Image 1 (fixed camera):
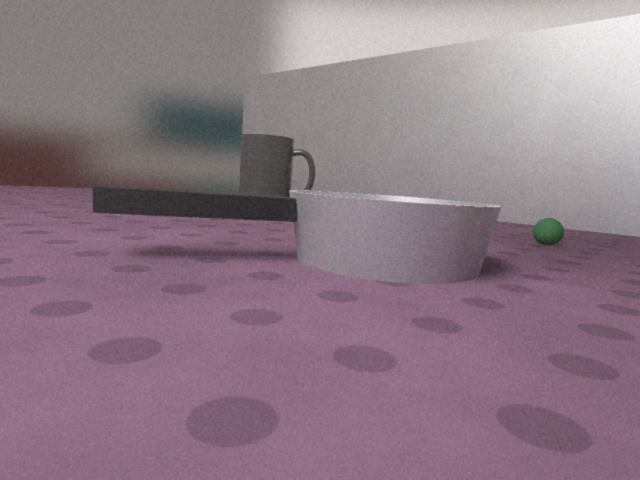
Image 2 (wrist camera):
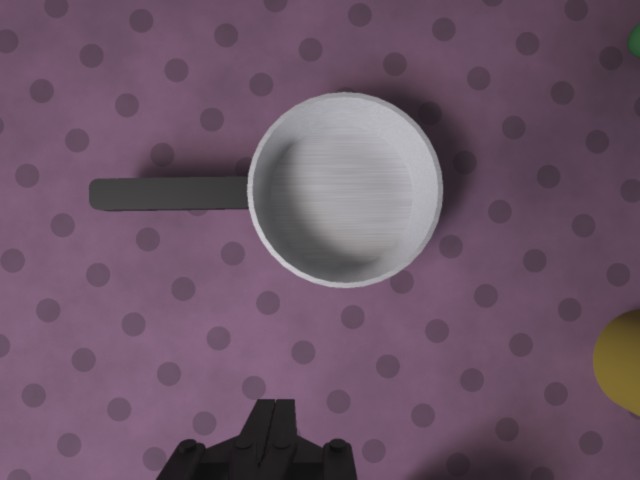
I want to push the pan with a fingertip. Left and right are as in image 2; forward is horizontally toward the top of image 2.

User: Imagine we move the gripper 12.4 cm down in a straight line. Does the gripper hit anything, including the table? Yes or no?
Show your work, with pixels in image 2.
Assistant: Path of the gripper's tip: (275, 412) to (294, 333)
Height above the table: 18.0 cm to 5.6 cm
Nothing is in the way.
Answer: No
